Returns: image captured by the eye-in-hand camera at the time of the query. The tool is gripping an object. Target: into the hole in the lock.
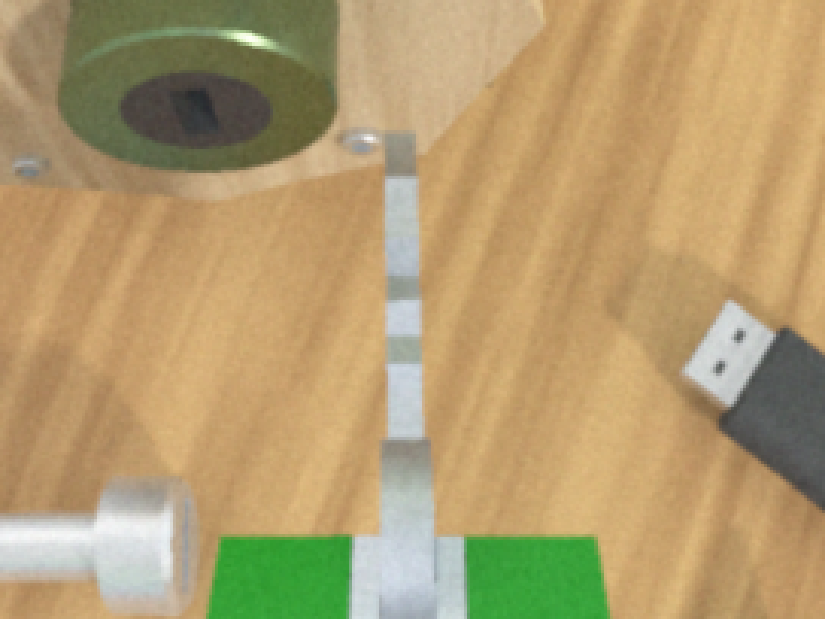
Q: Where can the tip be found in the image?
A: [399, 137]
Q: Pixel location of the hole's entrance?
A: [196, 112]
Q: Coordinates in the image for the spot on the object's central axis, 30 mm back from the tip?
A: [406, 471]
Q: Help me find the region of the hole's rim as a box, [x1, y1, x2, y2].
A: [166, 87, 223, 134]
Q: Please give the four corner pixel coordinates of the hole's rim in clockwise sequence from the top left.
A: [166, 91], [206, 87], [223, 131], [186, 134]
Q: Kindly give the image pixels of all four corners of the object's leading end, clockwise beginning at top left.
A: [384, 132], [414, 131], [414, 143], [384, 143]
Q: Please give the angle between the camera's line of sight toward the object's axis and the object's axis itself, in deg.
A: 60°
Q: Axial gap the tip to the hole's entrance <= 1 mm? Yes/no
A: yes
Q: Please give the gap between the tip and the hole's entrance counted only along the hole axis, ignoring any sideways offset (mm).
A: 0.2 mm
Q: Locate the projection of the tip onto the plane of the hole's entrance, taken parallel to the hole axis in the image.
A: [399, 136]
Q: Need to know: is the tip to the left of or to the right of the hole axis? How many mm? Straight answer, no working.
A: right, 17.4 mm
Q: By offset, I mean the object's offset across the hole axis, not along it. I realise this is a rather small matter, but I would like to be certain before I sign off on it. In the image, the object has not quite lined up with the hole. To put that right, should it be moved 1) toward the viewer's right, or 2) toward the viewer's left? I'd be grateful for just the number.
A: 2
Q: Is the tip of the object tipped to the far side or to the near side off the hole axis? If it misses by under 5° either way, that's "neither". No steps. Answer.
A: neither
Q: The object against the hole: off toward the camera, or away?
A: away
